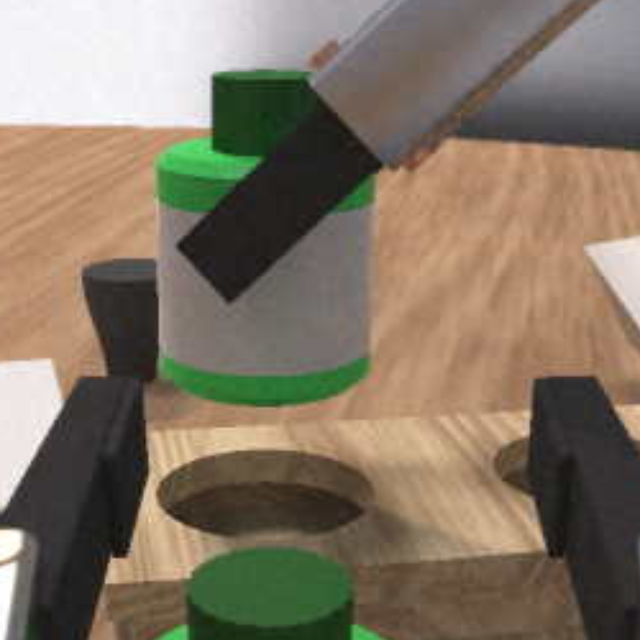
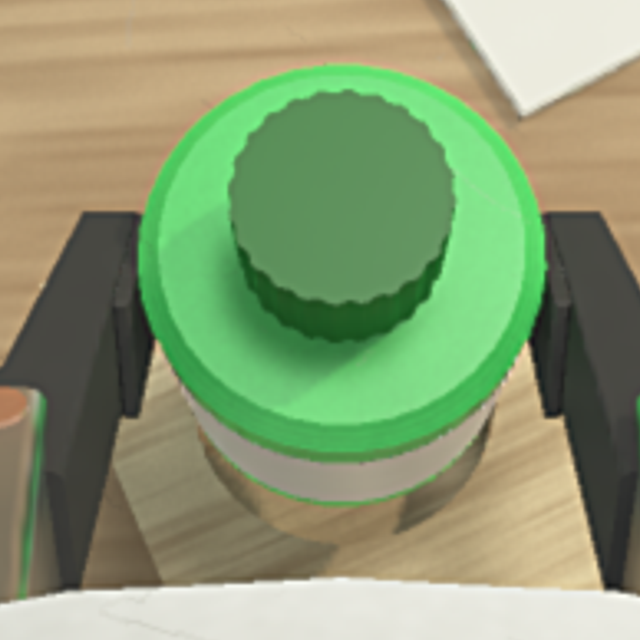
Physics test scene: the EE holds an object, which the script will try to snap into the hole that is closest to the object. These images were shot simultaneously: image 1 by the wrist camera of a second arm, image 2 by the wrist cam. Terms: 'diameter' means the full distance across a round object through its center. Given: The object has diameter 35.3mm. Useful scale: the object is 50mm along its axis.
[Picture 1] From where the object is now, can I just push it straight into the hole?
Yes. It's lined up and straight, so slide it straight in.
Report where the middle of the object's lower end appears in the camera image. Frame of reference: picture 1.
(264,374)
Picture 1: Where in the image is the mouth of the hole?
(265,491)
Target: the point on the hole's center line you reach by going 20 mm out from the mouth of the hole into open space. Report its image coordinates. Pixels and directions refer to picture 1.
(265,383)
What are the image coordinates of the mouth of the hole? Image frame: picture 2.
(344,392)
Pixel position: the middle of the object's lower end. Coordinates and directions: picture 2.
(341,350)
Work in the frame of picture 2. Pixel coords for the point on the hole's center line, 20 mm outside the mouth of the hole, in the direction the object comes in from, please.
(344,354)
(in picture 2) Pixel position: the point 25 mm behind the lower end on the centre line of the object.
(341,287)
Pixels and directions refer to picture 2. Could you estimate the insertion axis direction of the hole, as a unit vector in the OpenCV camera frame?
[0.00, 0.30, 0.95]
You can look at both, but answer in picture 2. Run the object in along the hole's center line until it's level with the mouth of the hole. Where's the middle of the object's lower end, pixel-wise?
(341,392)
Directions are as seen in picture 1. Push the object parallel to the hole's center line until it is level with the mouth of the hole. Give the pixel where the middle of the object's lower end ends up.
(265,491)
